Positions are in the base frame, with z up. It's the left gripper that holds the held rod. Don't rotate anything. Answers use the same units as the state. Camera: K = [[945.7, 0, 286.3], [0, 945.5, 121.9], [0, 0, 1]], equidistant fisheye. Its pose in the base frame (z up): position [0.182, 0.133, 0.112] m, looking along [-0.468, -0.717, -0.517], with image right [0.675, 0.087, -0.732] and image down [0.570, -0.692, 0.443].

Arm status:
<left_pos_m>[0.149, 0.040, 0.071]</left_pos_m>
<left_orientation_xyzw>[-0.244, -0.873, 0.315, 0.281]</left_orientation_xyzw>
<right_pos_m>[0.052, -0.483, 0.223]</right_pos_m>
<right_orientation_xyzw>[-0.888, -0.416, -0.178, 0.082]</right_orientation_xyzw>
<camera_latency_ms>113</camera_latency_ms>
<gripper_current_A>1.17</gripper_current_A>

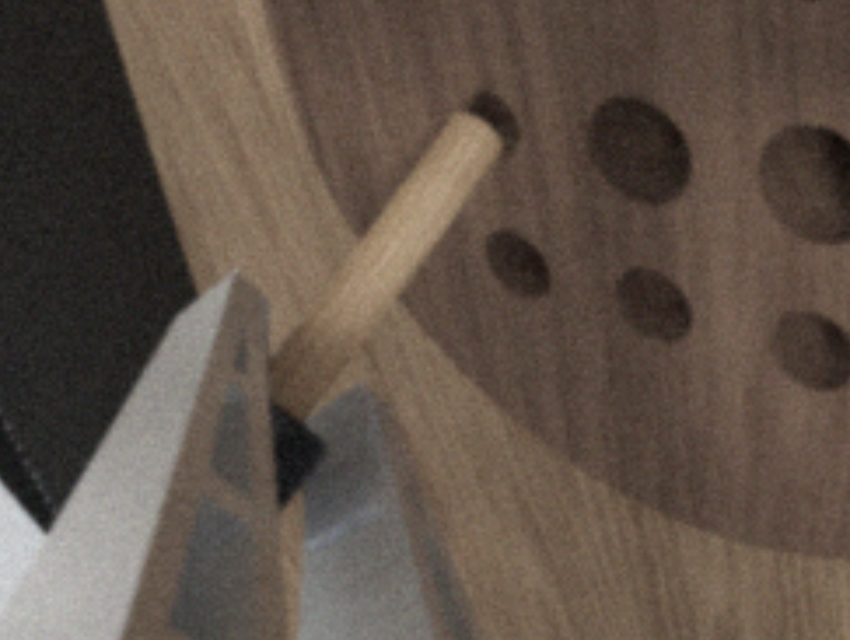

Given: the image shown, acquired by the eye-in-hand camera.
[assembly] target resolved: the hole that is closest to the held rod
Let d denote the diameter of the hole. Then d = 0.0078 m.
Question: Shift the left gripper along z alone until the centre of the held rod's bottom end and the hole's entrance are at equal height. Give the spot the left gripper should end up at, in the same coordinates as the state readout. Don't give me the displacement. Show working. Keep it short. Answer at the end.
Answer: Now at [0.149, 0.040, 0.071]
Move by [0.000, 0.000, -0.003]
x: 0.149 + 0.000 = 0.149
y: 0.040 + 0.000 = 0.040
z: 0.071 - 0.003 = 0.068
Final answer: [0.149, 0.040, 0.068]
